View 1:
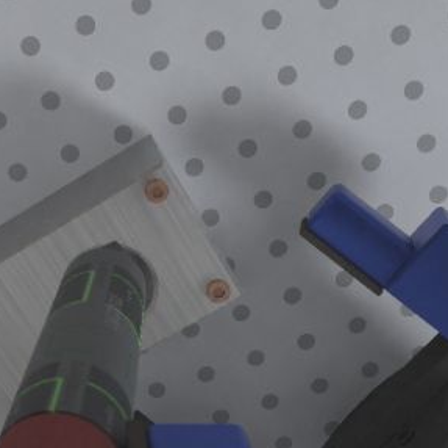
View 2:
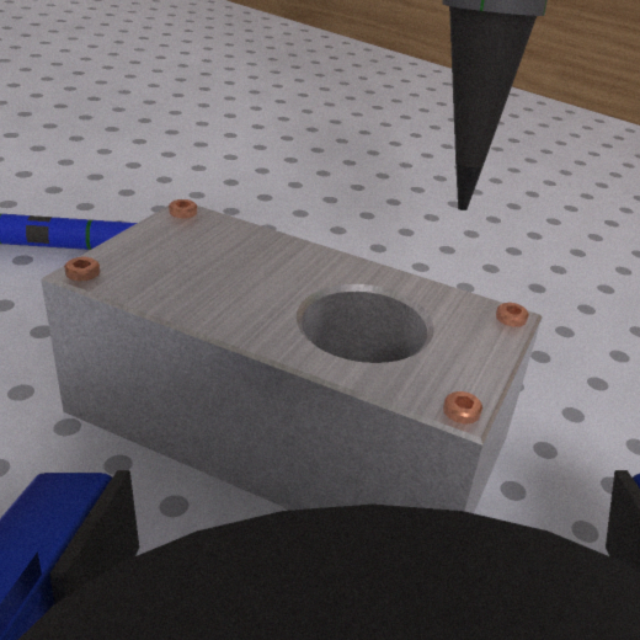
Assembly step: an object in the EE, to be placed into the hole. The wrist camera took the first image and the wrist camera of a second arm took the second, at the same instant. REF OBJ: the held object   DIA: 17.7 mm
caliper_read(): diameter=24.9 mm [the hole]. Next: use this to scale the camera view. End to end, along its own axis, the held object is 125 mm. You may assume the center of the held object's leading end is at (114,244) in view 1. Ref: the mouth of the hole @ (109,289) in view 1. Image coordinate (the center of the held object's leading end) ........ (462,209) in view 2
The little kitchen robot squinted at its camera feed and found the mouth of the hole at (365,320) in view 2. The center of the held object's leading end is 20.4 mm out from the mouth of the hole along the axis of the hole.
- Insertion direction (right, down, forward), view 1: [0.00, -0.33, 0.95]
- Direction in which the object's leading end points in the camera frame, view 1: [0.13, -0.27, 0.96]
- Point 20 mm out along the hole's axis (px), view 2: (377,229)
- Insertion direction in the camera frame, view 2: [-0.11, 0.81, 0.57]
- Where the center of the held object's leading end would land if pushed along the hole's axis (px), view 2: (444,297)
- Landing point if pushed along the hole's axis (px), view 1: (110,219)
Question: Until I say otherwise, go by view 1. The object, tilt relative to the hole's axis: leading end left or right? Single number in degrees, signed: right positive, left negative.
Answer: 7
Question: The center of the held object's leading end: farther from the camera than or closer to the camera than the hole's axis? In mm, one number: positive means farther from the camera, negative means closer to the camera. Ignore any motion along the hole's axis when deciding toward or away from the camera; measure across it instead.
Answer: -20
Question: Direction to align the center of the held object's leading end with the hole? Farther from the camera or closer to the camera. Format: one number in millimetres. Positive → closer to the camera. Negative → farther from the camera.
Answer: -20
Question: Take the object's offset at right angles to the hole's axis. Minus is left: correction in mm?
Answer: -3 mm
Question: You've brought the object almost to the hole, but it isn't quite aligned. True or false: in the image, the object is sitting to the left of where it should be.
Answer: False
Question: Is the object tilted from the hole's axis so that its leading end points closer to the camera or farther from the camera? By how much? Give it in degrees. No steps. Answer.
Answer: Farther, 5°
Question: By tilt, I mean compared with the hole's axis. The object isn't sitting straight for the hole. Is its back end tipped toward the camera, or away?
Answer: Toward
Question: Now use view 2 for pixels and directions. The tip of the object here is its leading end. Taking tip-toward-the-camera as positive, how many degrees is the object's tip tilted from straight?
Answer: 8 degrees
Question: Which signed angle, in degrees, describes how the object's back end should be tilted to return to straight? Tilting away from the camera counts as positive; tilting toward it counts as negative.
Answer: -8°
